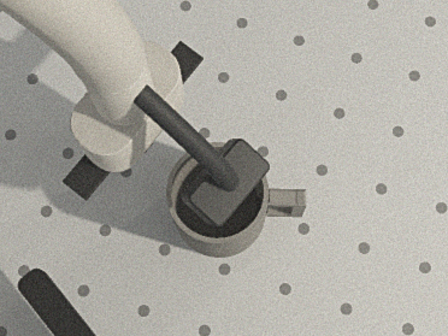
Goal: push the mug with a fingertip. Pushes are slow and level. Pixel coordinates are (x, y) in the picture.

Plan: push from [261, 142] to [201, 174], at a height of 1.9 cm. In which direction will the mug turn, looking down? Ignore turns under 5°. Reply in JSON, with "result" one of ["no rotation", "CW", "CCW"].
{"result": "CCW"}
